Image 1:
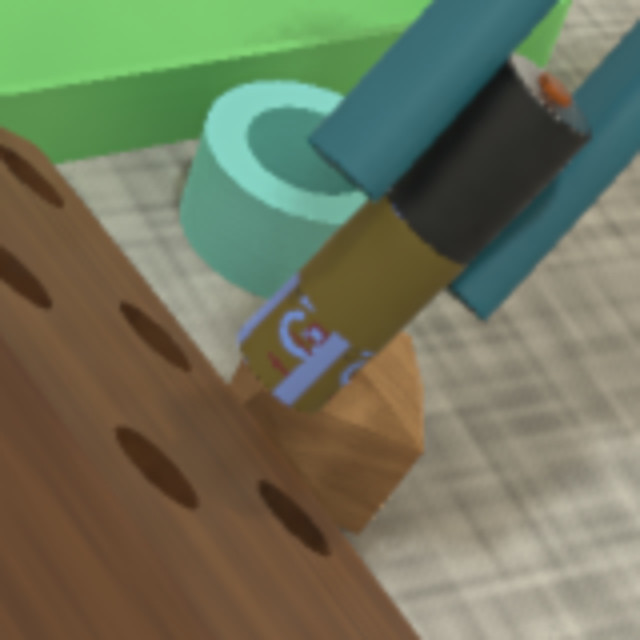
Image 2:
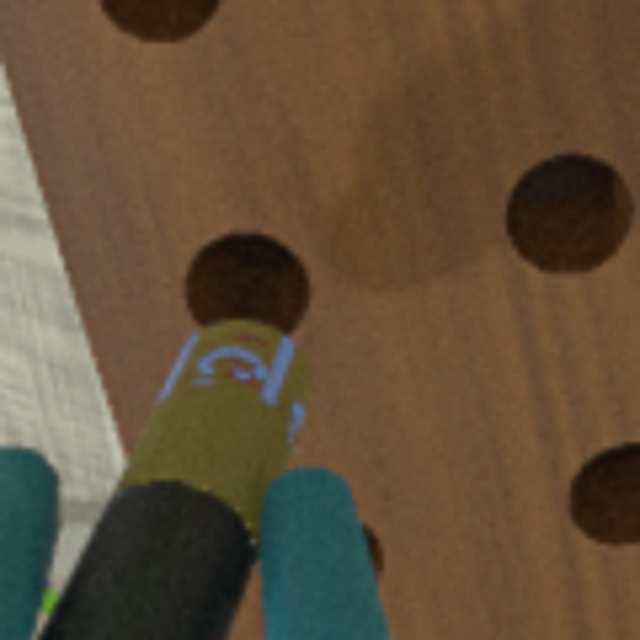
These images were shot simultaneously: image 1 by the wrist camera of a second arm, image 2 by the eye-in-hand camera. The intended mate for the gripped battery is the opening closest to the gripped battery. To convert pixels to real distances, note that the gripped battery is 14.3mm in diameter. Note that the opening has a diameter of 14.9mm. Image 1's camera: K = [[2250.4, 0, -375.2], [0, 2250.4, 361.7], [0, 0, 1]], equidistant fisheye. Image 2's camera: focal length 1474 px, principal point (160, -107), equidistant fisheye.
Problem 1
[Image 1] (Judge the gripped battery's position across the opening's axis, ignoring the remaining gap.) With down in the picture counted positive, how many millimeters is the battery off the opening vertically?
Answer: 2.5 mm
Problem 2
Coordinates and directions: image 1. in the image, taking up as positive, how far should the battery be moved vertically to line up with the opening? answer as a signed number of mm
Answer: +2.5 mm
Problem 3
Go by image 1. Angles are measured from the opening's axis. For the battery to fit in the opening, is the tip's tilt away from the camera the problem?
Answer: Yes
